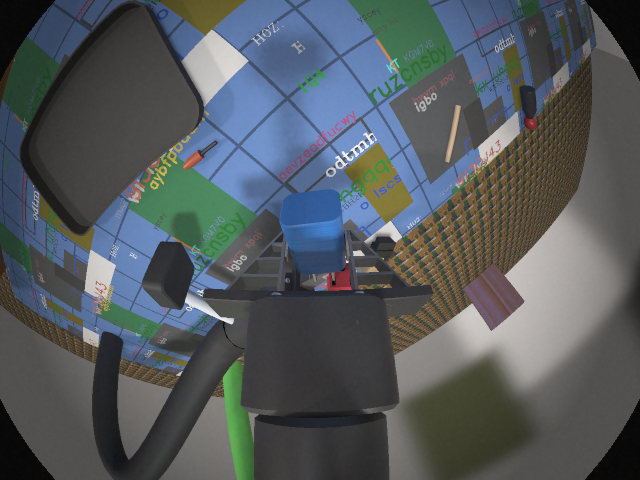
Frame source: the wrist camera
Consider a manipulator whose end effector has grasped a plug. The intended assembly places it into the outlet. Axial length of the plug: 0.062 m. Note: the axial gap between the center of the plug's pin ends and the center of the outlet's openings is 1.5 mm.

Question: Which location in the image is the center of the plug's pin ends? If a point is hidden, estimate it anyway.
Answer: (324, 271)

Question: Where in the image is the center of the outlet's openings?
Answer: (342, 274)

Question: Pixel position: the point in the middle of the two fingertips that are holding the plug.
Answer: (316, 233)

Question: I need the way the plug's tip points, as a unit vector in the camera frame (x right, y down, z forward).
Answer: [0.13, 0.65, 0.75]

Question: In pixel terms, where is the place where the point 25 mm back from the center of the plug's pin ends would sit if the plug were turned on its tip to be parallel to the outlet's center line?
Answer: (325, 249)

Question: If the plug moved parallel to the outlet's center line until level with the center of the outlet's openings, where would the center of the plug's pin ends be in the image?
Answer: (324, 272)

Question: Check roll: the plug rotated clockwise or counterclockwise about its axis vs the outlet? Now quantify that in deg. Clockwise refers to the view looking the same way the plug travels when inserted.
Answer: 0 degrees

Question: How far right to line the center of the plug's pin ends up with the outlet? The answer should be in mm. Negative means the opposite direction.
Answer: 13.0

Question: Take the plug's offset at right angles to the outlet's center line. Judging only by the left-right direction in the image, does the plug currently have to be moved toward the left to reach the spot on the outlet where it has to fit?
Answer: No

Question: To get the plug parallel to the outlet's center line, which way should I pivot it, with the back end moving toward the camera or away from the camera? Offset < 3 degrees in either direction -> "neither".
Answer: neither
